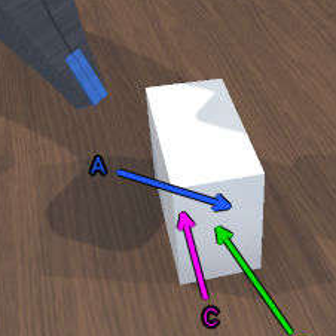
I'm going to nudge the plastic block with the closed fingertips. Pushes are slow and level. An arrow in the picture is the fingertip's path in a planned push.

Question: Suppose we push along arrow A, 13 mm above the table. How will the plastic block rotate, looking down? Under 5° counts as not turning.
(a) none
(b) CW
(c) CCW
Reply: b
